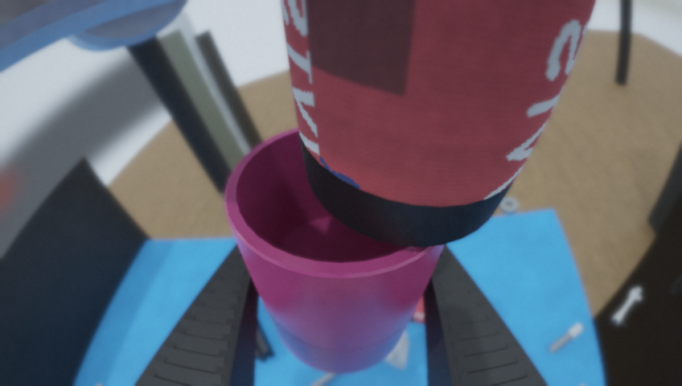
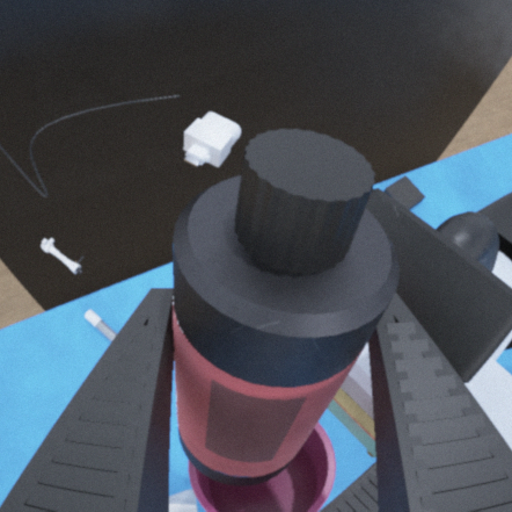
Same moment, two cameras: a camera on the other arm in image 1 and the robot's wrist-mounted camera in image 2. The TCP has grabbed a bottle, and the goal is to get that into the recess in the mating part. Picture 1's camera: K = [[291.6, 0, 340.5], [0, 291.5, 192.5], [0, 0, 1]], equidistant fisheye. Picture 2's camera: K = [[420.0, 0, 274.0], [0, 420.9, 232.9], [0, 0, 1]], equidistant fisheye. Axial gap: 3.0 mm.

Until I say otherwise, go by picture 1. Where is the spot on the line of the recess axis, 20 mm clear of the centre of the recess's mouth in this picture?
[340, 63]
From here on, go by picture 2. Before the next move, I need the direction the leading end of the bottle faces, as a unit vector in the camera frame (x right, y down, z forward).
[-0.17, 0.74, 0.65]
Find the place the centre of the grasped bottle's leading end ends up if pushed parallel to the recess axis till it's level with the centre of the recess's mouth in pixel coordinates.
[239, 433]
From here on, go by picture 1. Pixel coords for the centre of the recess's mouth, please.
[340, 175]
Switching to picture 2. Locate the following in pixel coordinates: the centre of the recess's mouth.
[261, 463]
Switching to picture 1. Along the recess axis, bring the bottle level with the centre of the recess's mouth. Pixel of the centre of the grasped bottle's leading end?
[403, 177]
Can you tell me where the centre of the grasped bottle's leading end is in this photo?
[405, 163]
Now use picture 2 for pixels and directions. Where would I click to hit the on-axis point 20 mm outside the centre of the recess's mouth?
[260, 447]
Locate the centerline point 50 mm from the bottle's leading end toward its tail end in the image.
[265, 332]
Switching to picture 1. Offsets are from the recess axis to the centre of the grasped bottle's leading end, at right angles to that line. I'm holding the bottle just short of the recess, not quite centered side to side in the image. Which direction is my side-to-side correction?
Leftward.
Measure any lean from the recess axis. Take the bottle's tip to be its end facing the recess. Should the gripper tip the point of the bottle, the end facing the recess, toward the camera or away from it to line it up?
Toward the camera
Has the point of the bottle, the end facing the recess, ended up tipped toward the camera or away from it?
Away from it
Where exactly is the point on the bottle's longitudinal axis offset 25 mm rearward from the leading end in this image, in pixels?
[430, 20]
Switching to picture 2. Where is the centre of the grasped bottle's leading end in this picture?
[238, 431]
